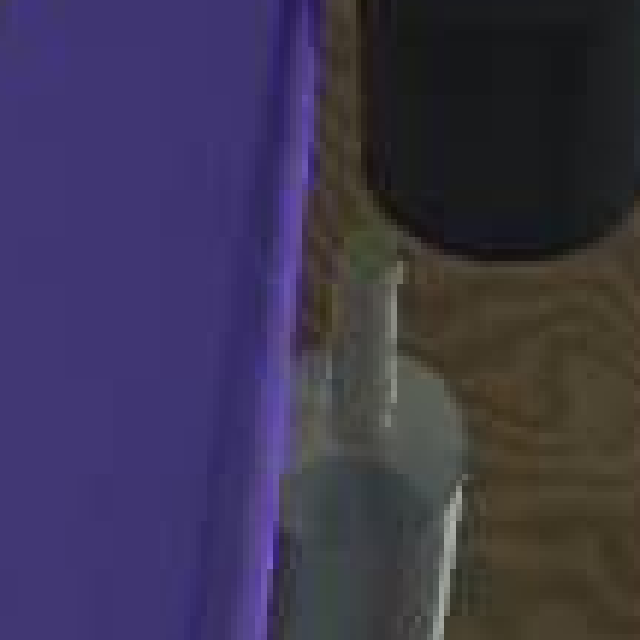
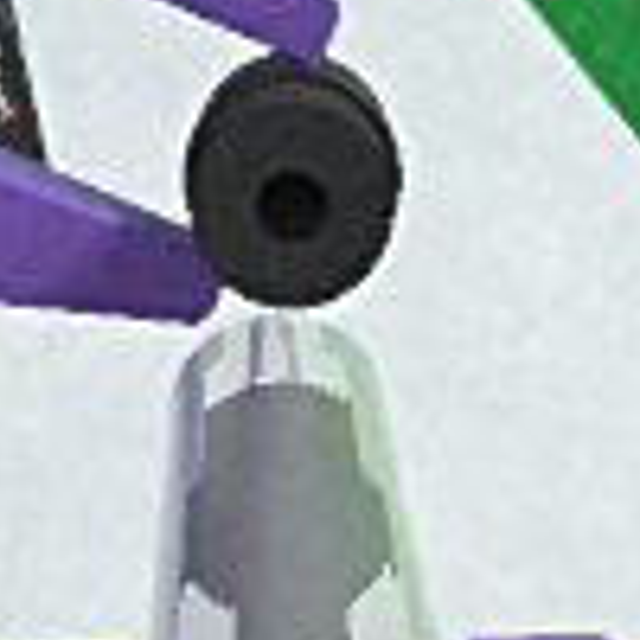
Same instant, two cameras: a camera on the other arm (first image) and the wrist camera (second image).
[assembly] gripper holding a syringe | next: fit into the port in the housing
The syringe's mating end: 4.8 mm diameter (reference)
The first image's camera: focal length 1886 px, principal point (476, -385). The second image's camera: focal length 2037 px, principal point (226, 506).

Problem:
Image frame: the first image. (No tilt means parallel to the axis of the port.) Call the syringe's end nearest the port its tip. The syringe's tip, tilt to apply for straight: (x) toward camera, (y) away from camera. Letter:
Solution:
y
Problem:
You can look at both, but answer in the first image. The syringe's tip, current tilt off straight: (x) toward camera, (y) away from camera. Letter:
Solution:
x
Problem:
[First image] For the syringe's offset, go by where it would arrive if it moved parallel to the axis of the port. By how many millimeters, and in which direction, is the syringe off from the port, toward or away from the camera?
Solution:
2.3 mm away from the camera
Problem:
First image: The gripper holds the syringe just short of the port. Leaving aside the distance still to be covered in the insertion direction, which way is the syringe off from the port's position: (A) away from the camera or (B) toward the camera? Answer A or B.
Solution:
A
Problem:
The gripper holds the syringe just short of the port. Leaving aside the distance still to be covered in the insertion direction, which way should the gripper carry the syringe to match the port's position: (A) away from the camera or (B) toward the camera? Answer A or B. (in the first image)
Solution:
B
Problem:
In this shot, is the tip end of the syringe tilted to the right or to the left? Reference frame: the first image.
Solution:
It's tilted to the right.
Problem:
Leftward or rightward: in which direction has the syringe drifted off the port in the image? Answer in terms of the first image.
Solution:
Leftward
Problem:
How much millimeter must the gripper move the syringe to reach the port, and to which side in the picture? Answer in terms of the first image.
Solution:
8.5 mm to the right
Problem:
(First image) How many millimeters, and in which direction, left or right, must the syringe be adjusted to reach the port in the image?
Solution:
8.5 mm, right
